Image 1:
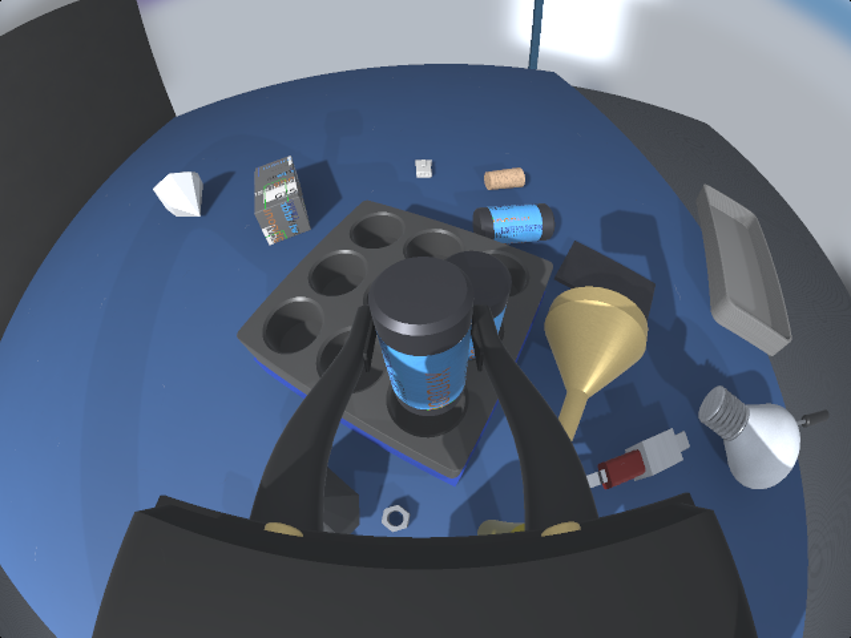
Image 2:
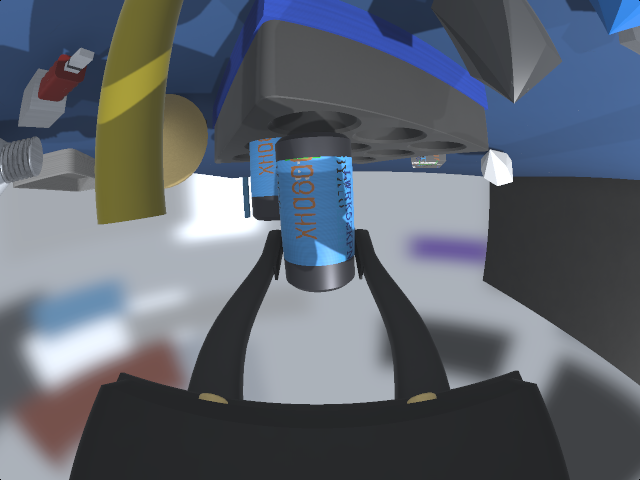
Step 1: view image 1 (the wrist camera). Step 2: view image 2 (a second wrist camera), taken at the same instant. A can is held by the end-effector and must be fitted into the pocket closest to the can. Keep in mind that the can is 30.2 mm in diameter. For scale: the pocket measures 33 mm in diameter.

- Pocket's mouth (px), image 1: [427, 397]
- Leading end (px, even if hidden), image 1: [429, 385]
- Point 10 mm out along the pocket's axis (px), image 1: [426, 389]
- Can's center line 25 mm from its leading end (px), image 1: [426, 354]
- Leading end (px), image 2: [312, 137]
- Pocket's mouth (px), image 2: [314, 125]
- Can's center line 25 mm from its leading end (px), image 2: [316, 198]
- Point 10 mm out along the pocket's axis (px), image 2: [315, 150]
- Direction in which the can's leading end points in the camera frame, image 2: [-0.05, -0.96, -0.26]
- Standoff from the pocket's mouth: 4.0 mm
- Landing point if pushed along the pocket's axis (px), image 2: [312, 128]
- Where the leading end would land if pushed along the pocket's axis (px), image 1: [429, 388]

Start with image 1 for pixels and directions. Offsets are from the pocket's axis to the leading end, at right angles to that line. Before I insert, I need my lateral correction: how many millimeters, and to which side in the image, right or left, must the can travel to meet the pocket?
1.2 mm, left

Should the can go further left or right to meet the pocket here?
left

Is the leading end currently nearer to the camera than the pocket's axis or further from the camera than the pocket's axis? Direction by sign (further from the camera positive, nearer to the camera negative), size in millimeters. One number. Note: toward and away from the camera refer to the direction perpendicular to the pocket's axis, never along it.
4.1

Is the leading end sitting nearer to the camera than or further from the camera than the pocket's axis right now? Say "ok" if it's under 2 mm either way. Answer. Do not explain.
Further

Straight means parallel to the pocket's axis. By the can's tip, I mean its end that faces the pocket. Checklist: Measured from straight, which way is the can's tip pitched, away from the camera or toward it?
The tip is pitched 4° toward the camera.

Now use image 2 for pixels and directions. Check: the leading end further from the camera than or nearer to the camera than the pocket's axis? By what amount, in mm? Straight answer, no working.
4.1 mm further

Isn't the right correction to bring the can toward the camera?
Yes

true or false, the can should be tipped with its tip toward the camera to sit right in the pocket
false
